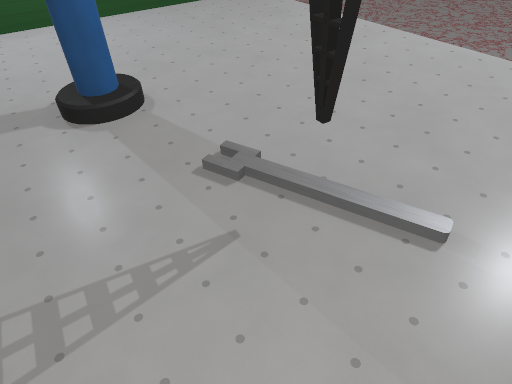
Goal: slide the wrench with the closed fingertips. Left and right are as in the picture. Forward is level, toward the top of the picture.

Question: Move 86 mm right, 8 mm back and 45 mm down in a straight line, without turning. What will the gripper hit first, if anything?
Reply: Nothing
